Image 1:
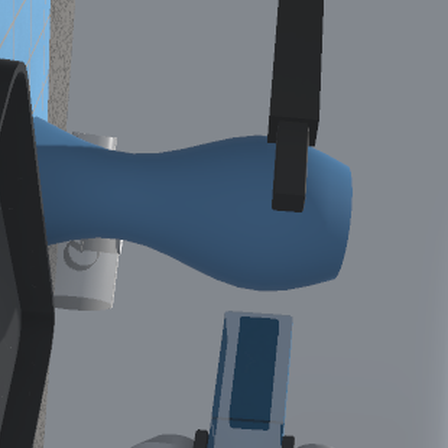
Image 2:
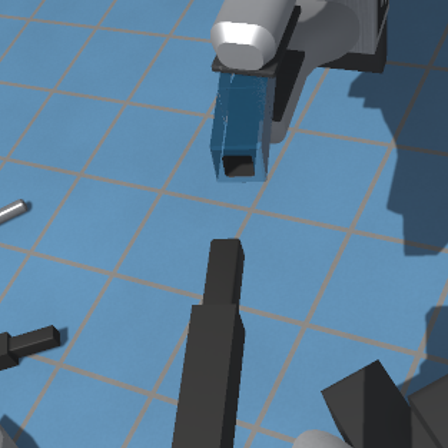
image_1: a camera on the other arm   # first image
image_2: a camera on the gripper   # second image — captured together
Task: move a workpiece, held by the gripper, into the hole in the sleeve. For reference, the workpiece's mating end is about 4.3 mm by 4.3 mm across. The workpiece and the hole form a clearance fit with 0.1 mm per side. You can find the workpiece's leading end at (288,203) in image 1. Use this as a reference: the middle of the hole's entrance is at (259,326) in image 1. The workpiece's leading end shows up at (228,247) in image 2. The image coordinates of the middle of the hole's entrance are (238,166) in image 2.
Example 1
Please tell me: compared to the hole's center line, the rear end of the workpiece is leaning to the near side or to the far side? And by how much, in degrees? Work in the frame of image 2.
far side, 1.8°

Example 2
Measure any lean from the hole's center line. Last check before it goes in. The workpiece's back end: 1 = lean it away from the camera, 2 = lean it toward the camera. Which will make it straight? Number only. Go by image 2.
2

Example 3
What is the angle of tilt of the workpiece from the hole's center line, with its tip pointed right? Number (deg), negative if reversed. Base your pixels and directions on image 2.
+0.4

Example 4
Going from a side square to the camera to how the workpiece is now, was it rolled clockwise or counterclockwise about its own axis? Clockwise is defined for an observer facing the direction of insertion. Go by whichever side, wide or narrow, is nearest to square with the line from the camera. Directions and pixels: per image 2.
counterclockwise

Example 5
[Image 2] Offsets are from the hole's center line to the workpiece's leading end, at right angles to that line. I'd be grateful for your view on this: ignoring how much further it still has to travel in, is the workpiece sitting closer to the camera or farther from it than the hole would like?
closer
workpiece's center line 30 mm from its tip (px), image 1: (298,38)
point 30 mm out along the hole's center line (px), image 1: (280,130)
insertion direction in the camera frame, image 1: [-0.04, 0.83, -0.55]
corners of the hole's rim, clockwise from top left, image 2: (221,156), (251,155), (254,176), (226,176)
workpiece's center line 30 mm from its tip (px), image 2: (204,438)
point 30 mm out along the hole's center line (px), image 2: (219,326)
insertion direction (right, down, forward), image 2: [0.07, -0.85, 0.53]
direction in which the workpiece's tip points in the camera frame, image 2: [0.08, -0.86, 0.50]
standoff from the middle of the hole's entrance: 18 mm
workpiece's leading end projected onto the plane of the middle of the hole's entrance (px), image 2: (238,156)
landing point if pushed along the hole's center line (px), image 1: (276,326)

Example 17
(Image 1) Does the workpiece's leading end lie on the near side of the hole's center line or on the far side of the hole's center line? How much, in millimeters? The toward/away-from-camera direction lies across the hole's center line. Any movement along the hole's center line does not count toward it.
0 mm

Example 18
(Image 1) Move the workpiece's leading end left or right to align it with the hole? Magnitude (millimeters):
left, 2 mm
